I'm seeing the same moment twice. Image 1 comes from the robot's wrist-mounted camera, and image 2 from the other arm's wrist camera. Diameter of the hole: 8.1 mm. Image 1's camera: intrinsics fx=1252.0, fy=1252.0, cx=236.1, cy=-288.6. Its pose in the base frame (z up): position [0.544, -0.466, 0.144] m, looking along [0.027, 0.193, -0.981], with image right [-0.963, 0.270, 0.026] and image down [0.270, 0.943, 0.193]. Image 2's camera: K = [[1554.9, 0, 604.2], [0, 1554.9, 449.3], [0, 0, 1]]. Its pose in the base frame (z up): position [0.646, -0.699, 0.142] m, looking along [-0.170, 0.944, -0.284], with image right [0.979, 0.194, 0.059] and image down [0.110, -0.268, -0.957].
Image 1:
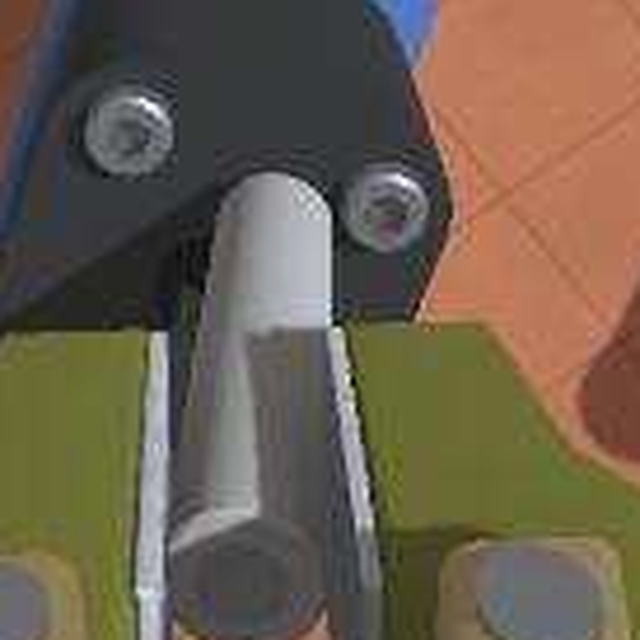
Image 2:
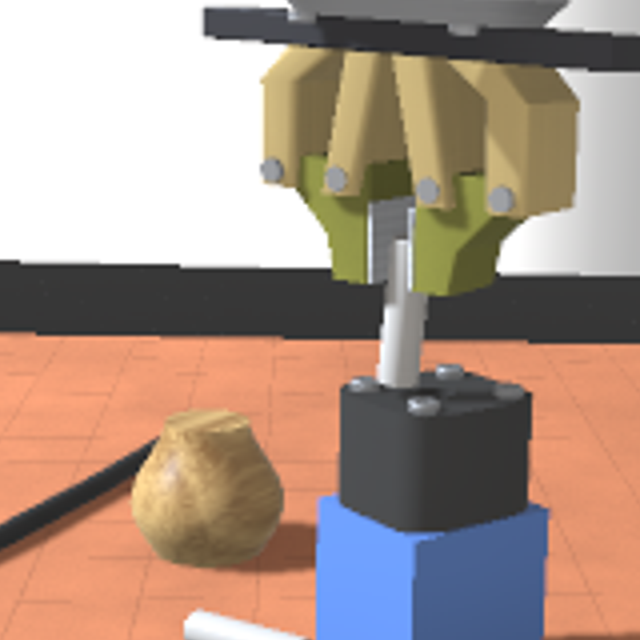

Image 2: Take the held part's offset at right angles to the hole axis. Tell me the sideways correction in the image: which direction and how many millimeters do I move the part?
Right, 7.5 mm
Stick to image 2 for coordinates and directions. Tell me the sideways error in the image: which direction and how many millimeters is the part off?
Left, 7.5 mm
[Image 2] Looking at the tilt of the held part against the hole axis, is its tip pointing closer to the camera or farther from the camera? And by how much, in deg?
Farther, 4 degrees
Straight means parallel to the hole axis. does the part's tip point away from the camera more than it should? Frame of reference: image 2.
yes
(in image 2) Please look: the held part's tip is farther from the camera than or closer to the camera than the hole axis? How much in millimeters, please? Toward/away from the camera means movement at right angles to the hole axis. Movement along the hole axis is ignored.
Closer, 3.1 mm
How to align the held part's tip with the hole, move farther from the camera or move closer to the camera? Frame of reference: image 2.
Farther
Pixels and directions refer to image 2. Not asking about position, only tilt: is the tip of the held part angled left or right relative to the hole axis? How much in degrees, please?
Left, 5 degrees
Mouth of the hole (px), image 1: [207, 288]
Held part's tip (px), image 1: [275, 226]
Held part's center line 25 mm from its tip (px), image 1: [247, 521]
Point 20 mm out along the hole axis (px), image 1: [208, 518]
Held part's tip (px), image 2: [397, 381]
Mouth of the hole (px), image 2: [436, 392]
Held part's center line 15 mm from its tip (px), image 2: [405, 307]
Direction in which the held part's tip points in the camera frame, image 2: [-0.15, 0.93, 0.35]
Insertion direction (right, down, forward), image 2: [-0.06, 0.96, 0.28]
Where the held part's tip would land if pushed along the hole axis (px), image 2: [397, 395]
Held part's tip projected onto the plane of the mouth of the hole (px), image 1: [272, 202]
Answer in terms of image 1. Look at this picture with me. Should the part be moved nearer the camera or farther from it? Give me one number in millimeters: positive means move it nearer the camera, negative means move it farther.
-6.5 mm
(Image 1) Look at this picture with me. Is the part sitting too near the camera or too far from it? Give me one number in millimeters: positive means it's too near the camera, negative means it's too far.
+6.5 mm
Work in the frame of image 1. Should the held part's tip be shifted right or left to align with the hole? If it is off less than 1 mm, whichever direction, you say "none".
Left
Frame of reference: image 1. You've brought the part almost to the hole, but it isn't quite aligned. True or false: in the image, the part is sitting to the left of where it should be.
False
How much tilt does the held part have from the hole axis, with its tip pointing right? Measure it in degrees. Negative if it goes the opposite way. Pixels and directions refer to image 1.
+6
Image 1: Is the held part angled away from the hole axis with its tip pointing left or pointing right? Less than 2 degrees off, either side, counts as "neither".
Right
